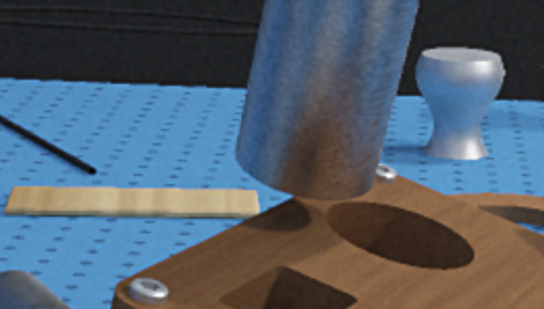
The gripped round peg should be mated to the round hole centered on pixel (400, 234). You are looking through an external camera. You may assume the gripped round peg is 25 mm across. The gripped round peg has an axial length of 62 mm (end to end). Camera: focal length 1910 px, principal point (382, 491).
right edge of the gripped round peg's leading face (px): (373, 183)
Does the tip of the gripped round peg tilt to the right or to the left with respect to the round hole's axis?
right
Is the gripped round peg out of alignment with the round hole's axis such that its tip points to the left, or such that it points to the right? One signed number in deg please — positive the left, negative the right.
-2
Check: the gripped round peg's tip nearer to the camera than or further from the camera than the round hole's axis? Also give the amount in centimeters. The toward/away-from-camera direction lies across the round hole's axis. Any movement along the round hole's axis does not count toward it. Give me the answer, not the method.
nearer, 0.46 cm
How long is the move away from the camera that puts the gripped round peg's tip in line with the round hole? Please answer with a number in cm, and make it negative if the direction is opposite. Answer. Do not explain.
0.46
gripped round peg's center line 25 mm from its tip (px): (334, 32)
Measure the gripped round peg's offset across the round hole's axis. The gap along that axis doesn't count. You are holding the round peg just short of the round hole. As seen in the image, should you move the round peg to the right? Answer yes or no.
Yes
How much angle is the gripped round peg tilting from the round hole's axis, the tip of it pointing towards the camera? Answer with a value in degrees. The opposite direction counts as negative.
-7
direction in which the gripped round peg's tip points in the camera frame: [-0.22, 0.79, 0.57]
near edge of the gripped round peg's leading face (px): (294, 196)
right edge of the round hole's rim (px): (474, 256)
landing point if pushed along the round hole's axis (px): (292, 212)
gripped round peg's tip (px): (304, 165)
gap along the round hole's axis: 0.90 cm
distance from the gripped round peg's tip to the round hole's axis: 2.02 cm
